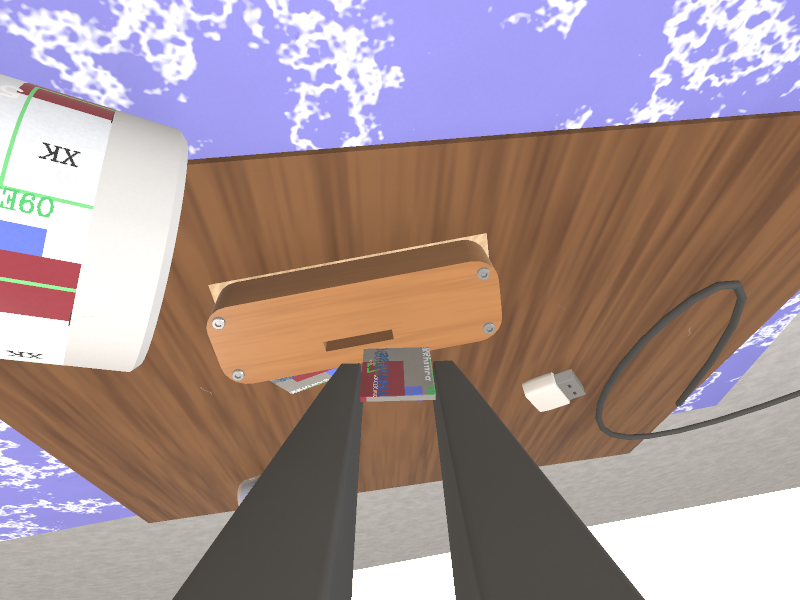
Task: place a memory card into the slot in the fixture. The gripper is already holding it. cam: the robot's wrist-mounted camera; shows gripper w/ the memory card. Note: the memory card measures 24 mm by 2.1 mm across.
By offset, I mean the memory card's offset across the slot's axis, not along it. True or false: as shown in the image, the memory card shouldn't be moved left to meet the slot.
False
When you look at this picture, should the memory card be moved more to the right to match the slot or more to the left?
left
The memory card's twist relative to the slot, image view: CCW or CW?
CW
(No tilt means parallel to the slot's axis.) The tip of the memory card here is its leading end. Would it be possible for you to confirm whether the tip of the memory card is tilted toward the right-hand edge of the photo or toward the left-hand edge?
It is tilted toward the right-hand edge.
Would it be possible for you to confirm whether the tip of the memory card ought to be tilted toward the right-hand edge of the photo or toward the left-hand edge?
It ought to be tilted toward the left-hand edge.
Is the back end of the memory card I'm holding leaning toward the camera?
Yes.
